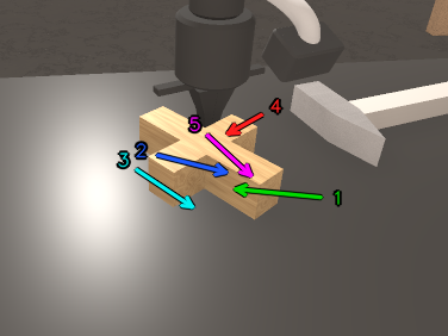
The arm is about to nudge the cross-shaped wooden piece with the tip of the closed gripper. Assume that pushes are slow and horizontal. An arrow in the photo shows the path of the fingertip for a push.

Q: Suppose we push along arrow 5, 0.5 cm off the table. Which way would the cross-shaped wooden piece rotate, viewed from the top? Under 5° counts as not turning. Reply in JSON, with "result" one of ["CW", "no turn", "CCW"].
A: {"result": "CW"}
